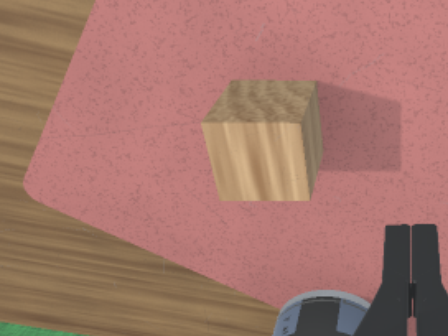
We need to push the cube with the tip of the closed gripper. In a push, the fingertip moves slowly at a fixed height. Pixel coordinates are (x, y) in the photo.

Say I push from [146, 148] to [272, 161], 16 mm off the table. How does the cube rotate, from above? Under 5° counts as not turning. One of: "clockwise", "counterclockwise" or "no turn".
counterclockwise
